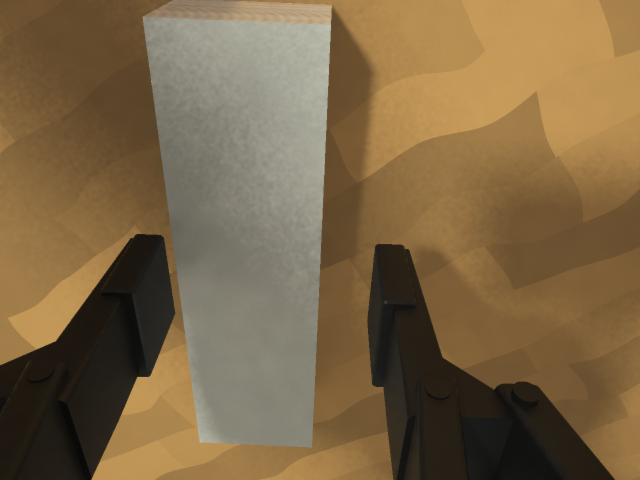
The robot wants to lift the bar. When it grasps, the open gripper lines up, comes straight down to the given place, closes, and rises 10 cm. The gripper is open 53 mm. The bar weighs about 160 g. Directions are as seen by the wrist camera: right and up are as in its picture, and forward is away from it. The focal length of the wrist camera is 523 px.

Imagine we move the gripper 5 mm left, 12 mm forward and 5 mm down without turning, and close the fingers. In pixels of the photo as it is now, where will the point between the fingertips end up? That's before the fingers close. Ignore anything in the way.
(257, 294)

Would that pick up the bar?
No

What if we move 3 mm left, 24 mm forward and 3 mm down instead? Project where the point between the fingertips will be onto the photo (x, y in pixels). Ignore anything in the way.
(268, 284)

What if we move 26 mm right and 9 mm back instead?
(372, 283)
